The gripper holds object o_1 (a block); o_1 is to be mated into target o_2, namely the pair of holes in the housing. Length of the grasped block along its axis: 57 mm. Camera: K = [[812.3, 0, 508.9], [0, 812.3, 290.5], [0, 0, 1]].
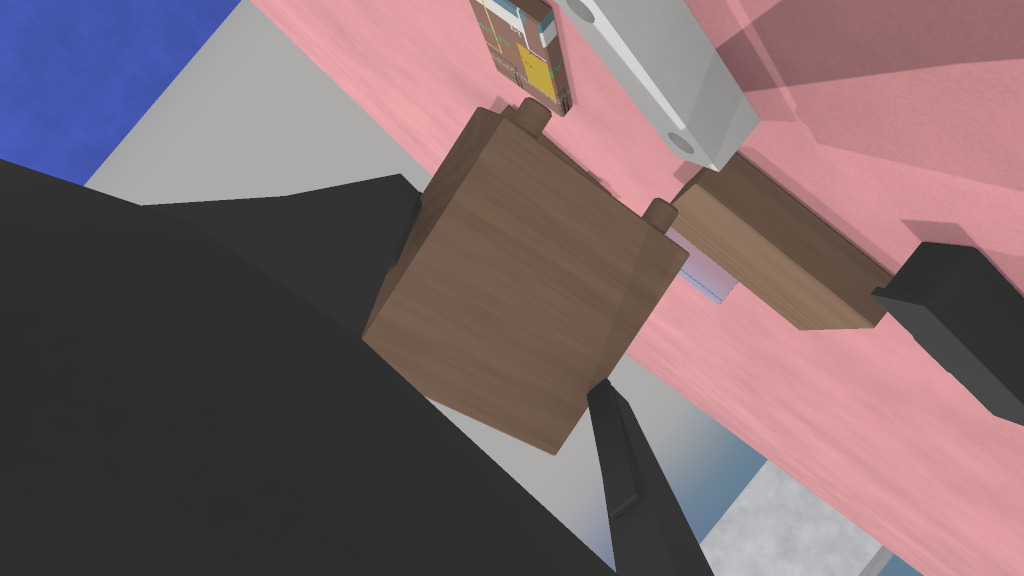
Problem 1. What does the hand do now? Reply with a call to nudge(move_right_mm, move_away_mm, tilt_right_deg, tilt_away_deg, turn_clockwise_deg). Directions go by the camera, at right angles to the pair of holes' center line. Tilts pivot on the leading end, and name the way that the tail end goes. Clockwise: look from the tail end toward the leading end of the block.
nudge(-5.4, -4.5, -6, -6, 5)
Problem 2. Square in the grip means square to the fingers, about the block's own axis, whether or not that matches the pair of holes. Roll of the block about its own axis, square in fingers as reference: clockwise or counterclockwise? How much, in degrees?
Clockwise, 19 degrees
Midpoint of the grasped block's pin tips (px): (608, 157)
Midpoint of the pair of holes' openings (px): (634, 81)
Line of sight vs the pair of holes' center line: 72 degrees
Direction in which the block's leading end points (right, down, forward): [0.55, -0.83, -0.07]
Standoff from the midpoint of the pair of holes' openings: 13.2 mm
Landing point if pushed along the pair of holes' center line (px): (650, 105)
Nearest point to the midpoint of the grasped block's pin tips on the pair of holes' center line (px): (589, 134)
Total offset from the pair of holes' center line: 7.1 mm
